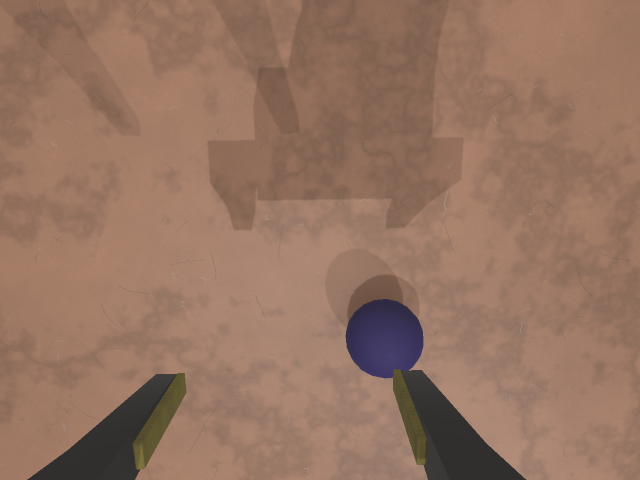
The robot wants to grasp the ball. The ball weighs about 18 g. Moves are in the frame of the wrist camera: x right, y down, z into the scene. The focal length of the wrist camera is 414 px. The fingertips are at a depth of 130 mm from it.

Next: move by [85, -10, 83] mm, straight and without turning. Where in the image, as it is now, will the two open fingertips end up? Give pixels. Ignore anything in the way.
[402, 306] and [528, 304]

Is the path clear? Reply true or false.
false
